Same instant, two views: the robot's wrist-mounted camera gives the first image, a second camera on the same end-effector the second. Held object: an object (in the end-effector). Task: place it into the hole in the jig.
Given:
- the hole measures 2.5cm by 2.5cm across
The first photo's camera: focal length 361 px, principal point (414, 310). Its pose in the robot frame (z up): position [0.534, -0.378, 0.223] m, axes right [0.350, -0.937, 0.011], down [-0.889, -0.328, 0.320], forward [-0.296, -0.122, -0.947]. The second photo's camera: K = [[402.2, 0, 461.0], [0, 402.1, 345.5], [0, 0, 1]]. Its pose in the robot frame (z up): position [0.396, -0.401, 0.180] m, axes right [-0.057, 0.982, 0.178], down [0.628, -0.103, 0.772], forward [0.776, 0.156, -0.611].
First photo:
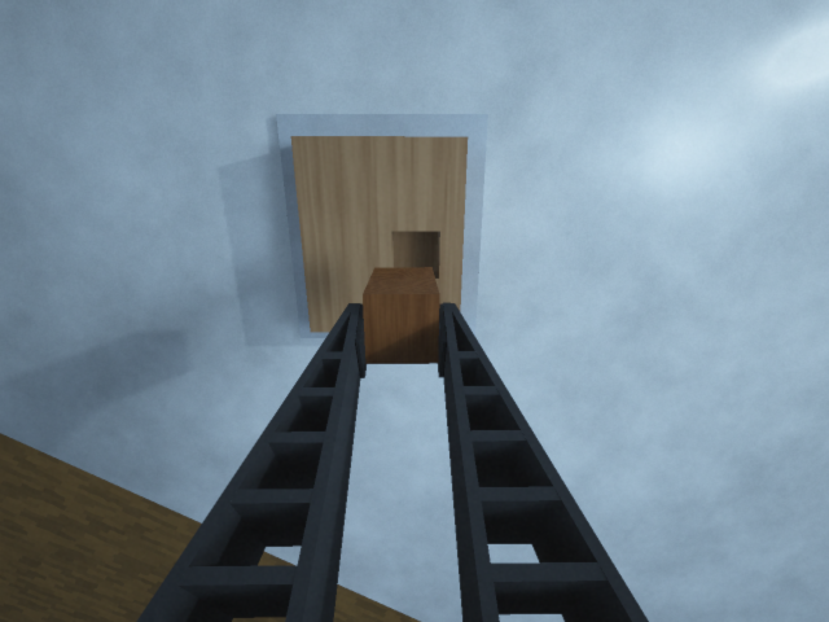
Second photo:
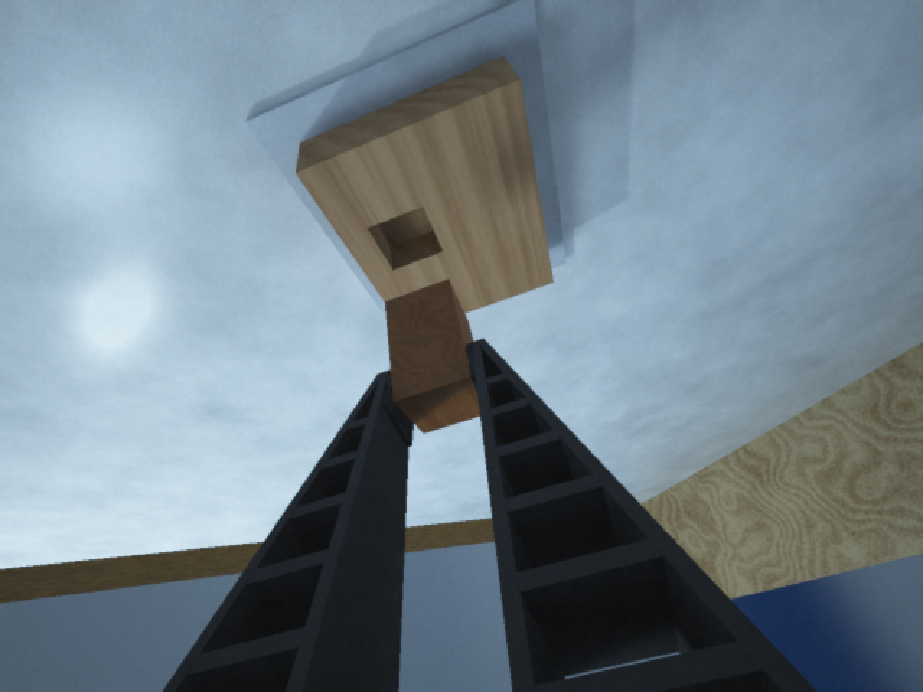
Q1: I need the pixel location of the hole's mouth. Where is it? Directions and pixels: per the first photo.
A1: (415, 255)

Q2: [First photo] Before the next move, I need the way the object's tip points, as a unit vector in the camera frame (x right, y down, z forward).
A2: [-0.01, -0.32, 0.95]

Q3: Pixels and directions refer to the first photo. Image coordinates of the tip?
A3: (403, 294)

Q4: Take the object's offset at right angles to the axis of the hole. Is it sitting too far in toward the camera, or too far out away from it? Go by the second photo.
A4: Too far in toward the camera

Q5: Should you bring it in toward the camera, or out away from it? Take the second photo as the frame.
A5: Out away from it

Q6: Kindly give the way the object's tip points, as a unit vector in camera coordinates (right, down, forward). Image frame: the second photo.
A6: [-0.18, -0.77, 0.61]

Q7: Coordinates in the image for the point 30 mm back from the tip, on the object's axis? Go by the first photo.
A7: (402, 321)

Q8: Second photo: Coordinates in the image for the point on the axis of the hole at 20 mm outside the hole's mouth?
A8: (411, 270)

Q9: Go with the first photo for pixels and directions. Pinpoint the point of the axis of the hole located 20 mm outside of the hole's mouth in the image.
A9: (416, 262)

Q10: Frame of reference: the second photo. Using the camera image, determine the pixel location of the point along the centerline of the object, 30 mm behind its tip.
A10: (441, 384)

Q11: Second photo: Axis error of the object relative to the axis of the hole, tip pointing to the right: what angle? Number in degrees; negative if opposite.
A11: 0

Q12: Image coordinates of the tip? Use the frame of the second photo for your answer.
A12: (428, 311)

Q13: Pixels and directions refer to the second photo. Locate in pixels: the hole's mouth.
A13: (406, 240)

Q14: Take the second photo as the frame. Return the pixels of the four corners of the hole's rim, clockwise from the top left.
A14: (367, 228), (423, 206), (443, 251), (392, 270)

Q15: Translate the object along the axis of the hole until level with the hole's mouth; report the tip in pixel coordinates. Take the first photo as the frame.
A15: (405, 268)

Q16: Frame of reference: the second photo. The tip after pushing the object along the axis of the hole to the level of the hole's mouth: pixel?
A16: (413, 223)

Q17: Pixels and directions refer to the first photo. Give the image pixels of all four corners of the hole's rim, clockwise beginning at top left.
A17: (391, 231), (440, 231), (439, 278), (392, 278)

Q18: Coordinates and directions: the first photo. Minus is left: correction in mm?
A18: 6 mm

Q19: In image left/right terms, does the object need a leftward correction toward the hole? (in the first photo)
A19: No
